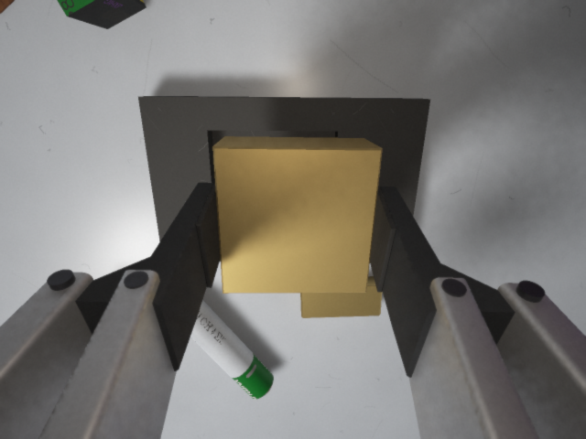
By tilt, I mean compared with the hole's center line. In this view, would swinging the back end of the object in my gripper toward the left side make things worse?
No

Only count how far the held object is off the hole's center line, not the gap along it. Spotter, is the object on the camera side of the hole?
Yes

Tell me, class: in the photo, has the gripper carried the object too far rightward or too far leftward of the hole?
It has carried it too far rightward.
